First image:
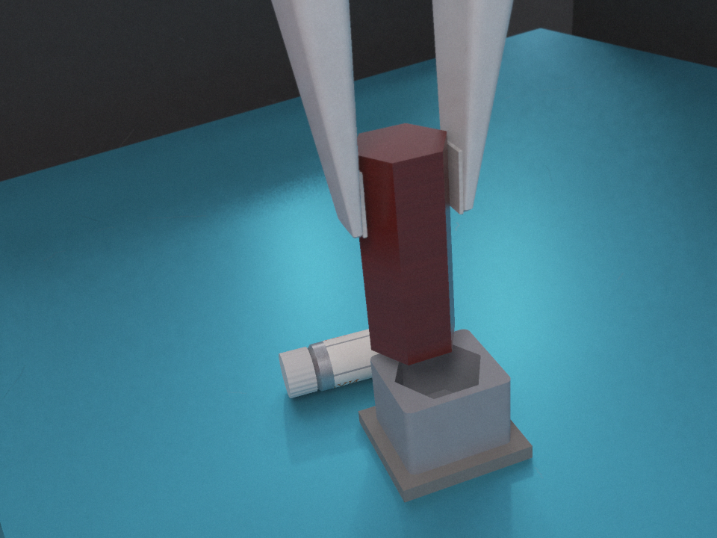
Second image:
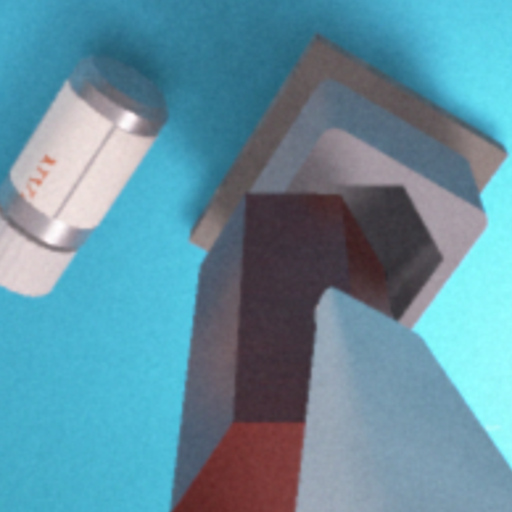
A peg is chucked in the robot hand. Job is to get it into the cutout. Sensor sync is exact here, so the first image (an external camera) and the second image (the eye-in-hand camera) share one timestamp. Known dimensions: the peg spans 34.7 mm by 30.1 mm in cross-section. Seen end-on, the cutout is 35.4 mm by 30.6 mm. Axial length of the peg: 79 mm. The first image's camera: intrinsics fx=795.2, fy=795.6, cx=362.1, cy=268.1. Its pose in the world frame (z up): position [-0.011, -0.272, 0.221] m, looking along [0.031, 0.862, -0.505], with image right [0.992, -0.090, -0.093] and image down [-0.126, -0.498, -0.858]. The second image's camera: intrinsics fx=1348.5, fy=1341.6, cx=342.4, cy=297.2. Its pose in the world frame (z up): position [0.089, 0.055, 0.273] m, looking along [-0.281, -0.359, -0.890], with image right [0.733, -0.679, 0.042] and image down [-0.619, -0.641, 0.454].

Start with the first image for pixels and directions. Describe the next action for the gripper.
Shift the peg 8.5 mm right and 9.0 mm to the near side. Then guide it straight in.
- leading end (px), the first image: [413, 337]
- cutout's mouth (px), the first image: [438, 368]
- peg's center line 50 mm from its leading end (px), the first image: [405, 220]
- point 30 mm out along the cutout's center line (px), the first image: [434, 301]
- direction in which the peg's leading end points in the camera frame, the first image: [0.09, 0.86, 0.51]
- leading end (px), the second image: [291, 266]
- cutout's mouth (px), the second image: [354, 257]
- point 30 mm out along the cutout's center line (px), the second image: [362, 330]
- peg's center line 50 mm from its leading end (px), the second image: [294, 405]
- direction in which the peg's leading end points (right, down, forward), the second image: [-0.04, -0.45, 0.89]
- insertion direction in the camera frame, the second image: [-0.04, -0.45, 0.89]
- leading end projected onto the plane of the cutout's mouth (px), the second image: [291, 247]
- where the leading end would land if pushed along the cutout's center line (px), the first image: [415, 355]
